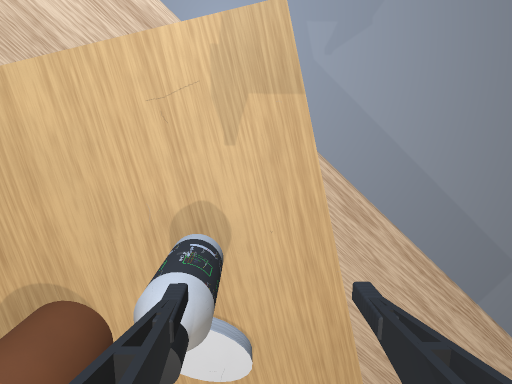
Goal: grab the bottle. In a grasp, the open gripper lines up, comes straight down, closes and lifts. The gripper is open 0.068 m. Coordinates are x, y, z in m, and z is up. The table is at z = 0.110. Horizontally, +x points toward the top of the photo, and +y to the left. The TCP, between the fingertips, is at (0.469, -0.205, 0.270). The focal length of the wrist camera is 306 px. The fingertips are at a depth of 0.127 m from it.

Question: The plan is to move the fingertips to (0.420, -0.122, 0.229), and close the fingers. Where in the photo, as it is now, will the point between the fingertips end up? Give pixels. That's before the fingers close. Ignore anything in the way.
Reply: (119, 337)

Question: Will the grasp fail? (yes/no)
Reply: yes

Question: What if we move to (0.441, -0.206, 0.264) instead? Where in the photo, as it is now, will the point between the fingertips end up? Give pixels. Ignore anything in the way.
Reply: (272, 342)

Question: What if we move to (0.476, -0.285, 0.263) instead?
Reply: (451, 267)

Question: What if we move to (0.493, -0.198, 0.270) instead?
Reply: (253, 236)

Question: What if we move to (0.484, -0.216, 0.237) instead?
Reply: (287, 233)

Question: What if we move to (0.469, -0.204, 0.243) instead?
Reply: (264, 265)

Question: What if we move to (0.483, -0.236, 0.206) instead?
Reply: (314, 217)

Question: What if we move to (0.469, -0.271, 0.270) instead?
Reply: (428, 289)
